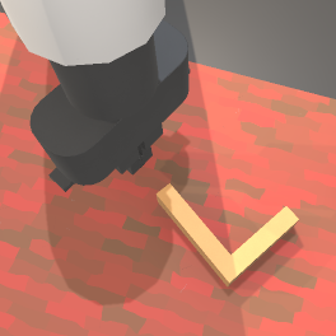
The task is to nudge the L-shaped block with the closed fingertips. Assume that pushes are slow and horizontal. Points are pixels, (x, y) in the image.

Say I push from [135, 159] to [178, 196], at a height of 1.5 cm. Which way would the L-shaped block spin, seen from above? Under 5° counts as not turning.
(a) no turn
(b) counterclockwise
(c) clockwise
a
